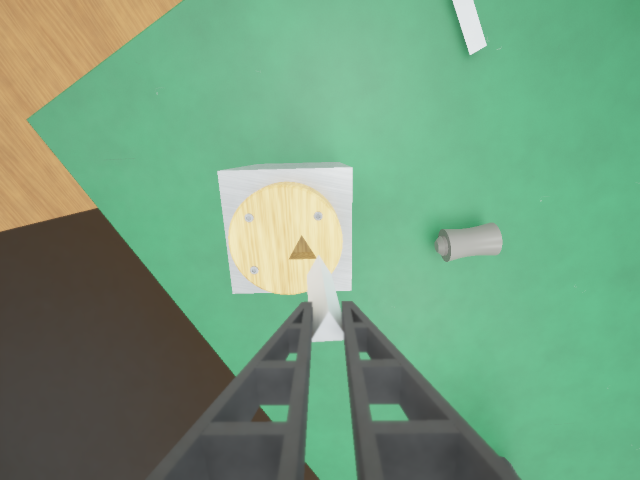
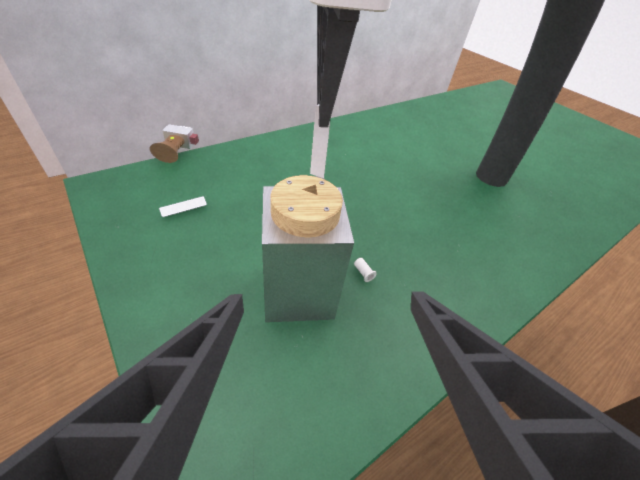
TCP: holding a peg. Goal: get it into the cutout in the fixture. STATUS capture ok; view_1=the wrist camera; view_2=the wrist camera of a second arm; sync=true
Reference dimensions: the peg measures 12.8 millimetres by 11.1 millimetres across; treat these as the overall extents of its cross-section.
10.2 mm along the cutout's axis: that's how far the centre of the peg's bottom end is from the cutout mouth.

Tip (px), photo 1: (318, 268)
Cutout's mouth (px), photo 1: (302, 251)
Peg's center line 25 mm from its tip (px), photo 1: (322, 288)
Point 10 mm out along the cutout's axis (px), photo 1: (301, 257)
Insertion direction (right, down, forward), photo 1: [-0.01, -0.31, 0.95]
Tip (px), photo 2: (318, 174)
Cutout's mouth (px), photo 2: (311, 189)
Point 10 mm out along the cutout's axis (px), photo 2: (312, 180)
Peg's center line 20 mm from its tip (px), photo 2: (320, 153)
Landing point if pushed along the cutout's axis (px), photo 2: (317, 183)
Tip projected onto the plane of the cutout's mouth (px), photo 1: (318, 261)
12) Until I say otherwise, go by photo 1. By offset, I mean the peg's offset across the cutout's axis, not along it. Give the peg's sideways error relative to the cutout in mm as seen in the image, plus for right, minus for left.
+9 mm
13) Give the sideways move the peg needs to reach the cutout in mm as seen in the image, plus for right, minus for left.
-9 mm
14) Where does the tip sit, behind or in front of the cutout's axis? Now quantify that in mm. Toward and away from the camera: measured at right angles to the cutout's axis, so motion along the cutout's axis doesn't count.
Behind, 5 mm
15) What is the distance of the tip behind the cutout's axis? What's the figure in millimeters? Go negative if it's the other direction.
5
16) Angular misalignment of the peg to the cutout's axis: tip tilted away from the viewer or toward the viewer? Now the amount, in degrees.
0°
